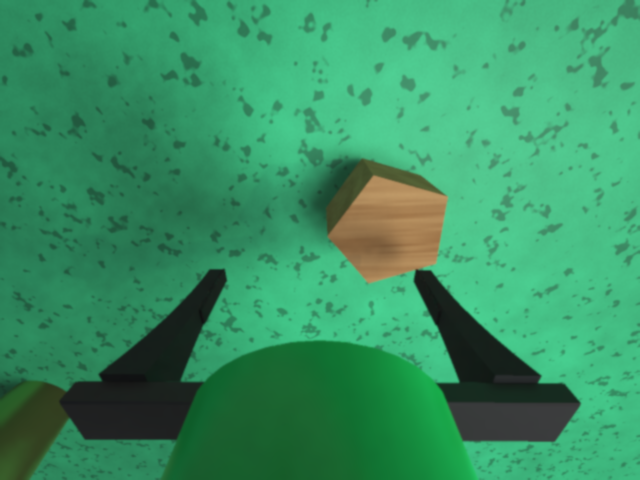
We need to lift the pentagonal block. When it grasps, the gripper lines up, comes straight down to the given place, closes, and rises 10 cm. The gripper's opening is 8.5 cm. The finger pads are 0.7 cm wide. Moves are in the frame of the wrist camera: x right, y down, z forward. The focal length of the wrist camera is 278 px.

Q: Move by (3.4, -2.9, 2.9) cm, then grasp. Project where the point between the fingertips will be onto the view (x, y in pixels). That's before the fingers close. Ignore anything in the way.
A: (380, 215)

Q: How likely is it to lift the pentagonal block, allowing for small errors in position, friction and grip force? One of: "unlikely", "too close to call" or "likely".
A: likely

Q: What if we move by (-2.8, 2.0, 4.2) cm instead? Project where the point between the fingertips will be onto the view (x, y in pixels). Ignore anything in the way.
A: (273, 299)

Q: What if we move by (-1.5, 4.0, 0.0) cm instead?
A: (286, 363)
